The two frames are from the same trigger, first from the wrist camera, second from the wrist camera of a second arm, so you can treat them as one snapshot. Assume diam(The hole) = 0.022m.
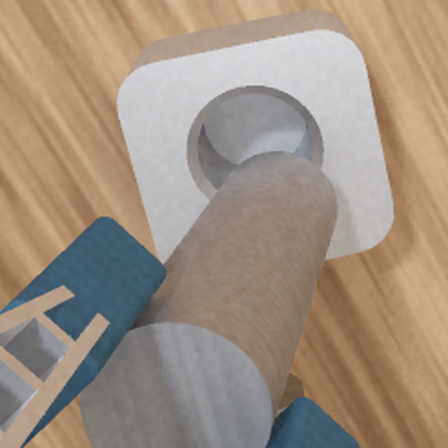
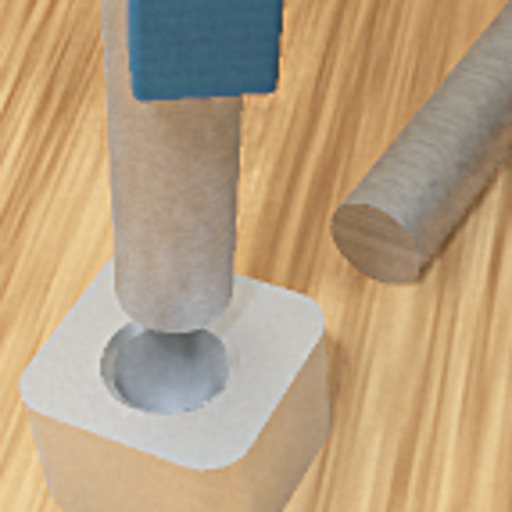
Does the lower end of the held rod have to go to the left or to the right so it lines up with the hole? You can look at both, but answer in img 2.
Left

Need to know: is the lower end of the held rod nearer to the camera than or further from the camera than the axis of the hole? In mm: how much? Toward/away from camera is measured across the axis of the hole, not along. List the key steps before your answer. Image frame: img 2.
Img 2: leading end at [174, 284], hole at [170, 360]
Img 1: leading end at [279, 208], hole at [255, 152]
Let g be the gap along the axis, d the offset away from img 2's camera, and s the offset to the right in img 2
s ≈ 3.1 mm
In img 2 it looks 13.4 mm out along the axis: 0.67 g + 0.74 d - 0.01 s = 13.4
In img 1 it looks 4.1 mm across the axis (right is positive): 0.75 d - 0.66 s = 4.1
Solving: g = 11.0 mm, d = 8.2 mm
Answer: Further, 8.2 mm

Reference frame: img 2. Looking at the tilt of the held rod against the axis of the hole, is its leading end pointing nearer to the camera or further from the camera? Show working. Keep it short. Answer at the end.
If it were straight, the held rod would be seen about 45° from end-on
It's seen about 37° from end-on
Its back end leans 45 - 37 = 8° nearer to the camera, so its leading end points further from the camera
Answer: Further
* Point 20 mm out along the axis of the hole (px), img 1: [256, 181]
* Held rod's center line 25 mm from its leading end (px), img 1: [256, 252]
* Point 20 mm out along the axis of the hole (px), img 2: [156, 285]
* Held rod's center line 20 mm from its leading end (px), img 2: [174, 214]
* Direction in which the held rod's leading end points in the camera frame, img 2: [-0.02, 0.55, 0.84]
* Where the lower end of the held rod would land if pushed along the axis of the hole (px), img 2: [180, 325]
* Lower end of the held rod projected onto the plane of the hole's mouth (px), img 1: [277, 191]
